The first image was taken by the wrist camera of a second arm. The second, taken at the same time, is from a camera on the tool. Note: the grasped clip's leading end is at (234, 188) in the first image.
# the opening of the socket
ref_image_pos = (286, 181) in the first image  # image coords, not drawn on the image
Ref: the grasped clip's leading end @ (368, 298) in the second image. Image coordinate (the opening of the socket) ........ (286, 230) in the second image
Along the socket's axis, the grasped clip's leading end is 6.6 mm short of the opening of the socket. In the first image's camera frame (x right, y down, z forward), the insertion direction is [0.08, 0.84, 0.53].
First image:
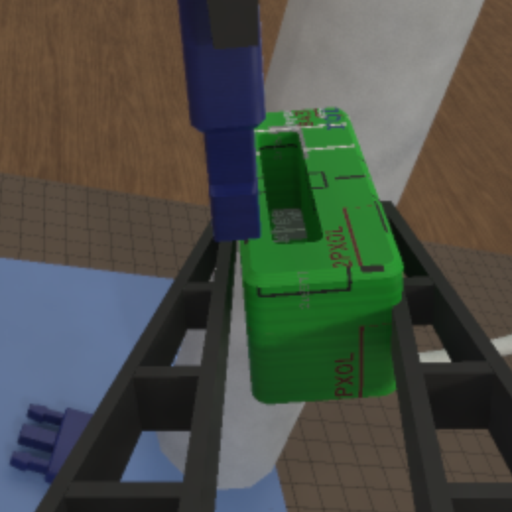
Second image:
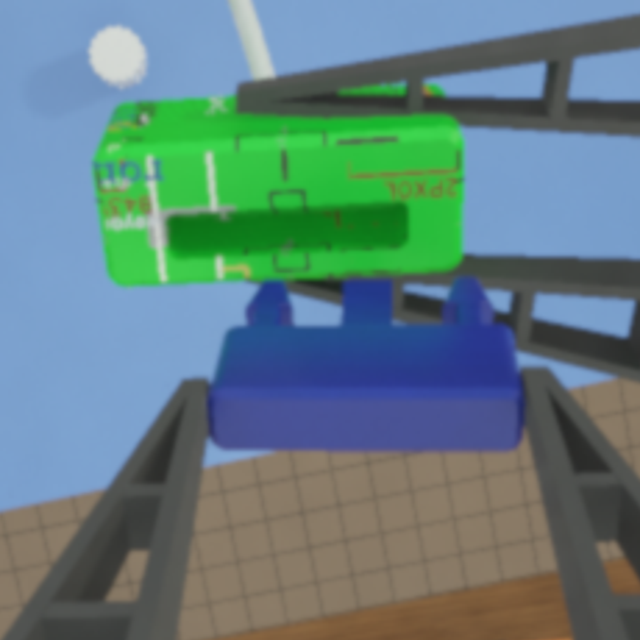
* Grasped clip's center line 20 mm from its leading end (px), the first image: (224, 63)
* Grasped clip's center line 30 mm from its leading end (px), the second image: (364, 397)
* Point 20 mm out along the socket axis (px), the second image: (286, 285)
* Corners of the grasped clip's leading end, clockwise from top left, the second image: (261, 280), (478, 277), (476, 316), (263, 318)
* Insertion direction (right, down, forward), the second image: [0.03, -0.51, 0.86]
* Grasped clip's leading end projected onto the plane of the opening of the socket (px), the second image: (366, 280)
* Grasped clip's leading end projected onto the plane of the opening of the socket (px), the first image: (236, 224)
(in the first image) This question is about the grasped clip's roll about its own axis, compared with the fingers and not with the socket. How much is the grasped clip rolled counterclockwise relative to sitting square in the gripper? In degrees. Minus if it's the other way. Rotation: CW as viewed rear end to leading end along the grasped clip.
-1
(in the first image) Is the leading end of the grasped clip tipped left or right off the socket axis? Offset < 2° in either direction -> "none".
none
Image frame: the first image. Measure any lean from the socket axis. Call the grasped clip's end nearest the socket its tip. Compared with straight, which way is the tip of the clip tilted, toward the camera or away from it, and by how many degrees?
Toward the camera, 4°
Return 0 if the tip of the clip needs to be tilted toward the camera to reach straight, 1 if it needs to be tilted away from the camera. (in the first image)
1
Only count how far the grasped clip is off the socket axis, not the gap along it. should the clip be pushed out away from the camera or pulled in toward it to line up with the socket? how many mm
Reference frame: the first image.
pushed out away from the camera, 13 mm
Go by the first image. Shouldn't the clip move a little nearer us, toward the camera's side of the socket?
No
